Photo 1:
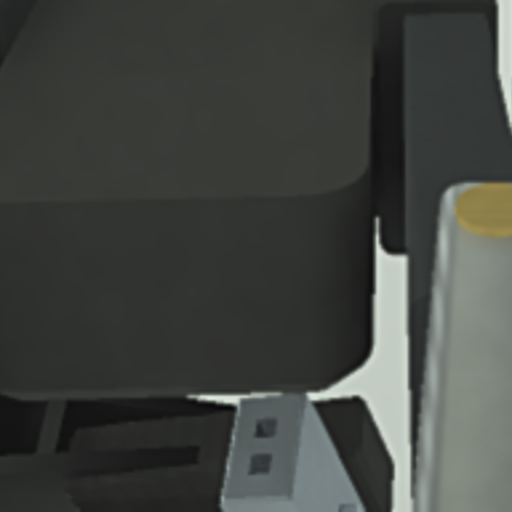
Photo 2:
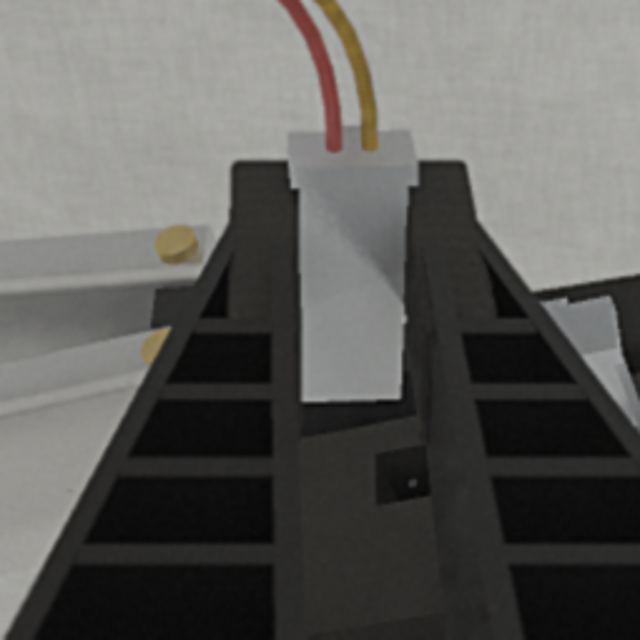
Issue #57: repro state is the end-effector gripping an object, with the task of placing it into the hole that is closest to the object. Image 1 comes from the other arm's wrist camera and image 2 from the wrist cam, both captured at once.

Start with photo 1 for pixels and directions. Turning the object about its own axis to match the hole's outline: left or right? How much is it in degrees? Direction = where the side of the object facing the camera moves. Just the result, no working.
Right, 7°
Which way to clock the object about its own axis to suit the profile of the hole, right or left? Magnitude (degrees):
Right, 7°
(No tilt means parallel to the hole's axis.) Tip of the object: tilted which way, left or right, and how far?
15° to the left
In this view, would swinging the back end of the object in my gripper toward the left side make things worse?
No
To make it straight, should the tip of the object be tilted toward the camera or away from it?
The tip should be tilted 18° away from the camera.
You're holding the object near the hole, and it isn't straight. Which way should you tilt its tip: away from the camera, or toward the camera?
away
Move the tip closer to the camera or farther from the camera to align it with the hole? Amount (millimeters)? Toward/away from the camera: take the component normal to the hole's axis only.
Farther, 2.9 mm
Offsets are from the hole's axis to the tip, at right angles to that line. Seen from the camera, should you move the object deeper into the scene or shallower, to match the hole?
Deeper
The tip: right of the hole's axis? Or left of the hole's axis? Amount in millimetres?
Left, 0.5 mm
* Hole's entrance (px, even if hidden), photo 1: (260, 265)
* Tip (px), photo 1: (263, 445)
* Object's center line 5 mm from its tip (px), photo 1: (282, 481)
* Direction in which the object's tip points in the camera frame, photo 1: [-0.23, -0.76, -0.60]
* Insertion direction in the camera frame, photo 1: [-0.02, -0.95, -0.32]
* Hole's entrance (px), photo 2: (423, 470)
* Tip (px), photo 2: (346, 383)
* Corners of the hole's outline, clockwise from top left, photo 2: (374, 453), (471, 434), (474, 487), (374, 506)
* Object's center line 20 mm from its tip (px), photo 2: (351, 189)
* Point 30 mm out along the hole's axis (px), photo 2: (318, 252)
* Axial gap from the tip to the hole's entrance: 13.8 mm
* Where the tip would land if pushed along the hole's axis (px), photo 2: (393, 477)
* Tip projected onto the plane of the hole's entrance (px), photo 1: (254, 287)
